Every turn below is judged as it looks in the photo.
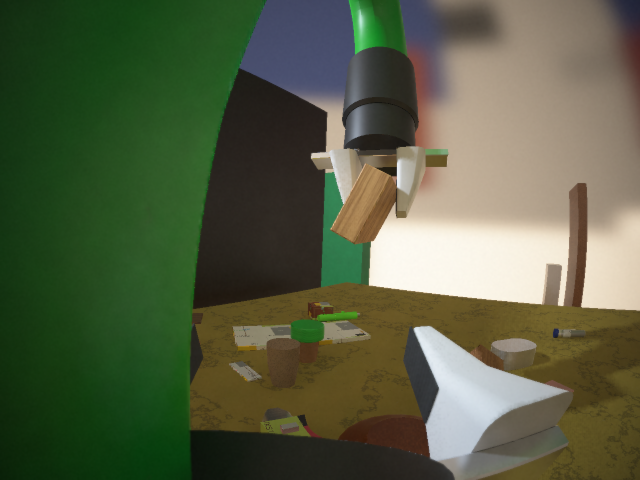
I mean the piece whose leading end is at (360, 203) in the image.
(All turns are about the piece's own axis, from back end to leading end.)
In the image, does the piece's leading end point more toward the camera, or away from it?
Toward

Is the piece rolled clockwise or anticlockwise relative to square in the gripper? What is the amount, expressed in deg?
27.9° clockwise
